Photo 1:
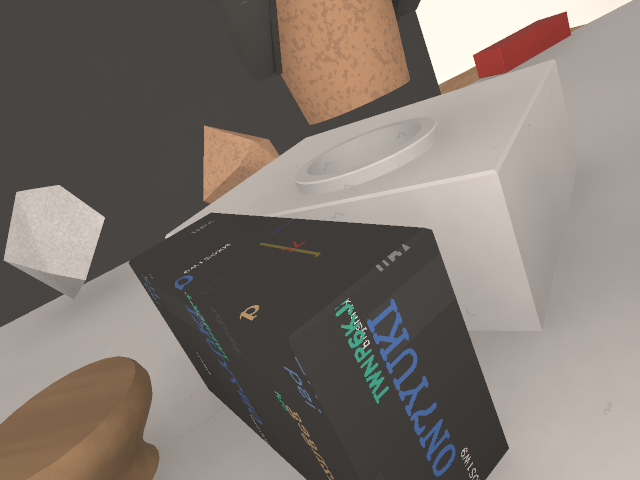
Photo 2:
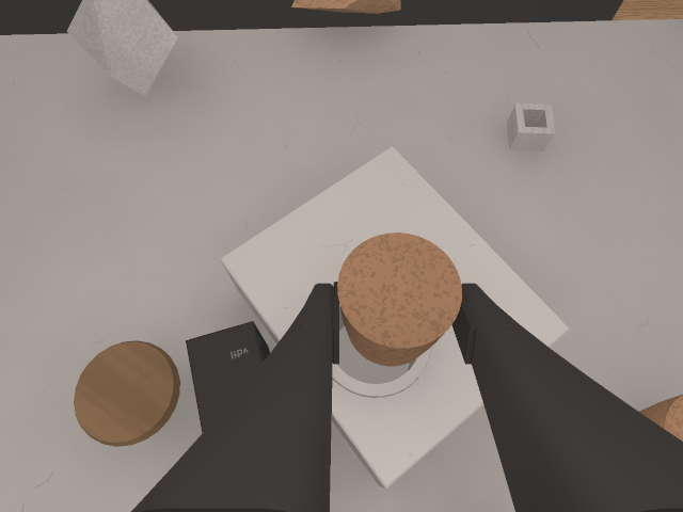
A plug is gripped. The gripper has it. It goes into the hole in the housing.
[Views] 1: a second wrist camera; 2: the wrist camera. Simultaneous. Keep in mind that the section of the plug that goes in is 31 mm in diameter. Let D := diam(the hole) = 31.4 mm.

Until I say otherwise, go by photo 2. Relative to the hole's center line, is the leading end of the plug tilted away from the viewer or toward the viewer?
toward
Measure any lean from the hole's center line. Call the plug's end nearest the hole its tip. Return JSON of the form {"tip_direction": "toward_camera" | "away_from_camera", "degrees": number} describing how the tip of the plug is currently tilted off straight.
{"tip_direction": "toward_camera", "degrees": 2}
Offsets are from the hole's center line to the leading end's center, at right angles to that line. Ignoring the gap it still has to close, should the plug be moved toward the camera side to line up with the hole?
Yes
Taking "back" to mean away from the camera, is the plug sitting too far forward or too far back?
too far back
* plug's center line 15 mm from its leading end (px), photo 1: (335, 43)
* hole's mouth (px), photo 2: (374, 336)
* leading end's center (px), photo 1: (358, 101)
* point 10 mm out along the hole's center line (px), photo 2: (376, 328)
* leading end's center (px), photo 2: (389, 323)
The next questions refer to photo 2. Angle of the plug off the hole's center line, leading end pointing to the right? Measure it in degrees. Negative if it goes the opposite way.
+1
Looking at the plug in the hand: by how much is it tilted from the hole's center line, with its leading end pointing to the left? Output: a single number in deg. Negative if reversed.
-1
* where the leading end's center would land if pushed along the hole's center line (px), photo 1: (373, 141)
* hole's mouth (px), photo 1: (362, 148)
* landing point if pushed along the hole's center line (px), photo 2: (386, 332)
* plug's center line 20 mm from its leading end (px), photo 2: (395, 301)
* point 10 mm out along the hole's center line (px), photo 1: (348, 111)
